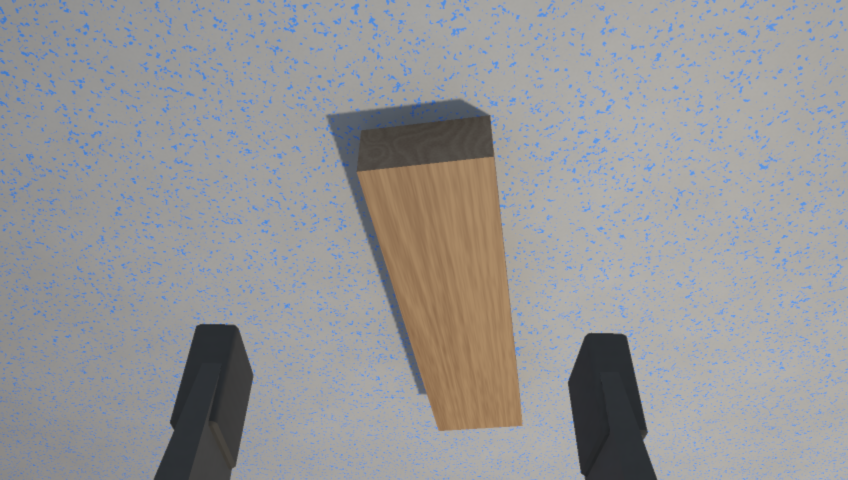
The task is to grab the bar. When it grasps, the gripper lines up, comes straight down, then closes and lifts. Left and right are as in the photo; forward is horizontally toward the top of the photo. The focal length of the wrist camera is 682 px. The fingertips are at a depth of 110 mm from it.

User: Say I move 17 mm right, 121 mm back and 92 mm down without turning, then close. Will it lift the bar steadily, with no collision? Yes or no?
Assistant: Yes
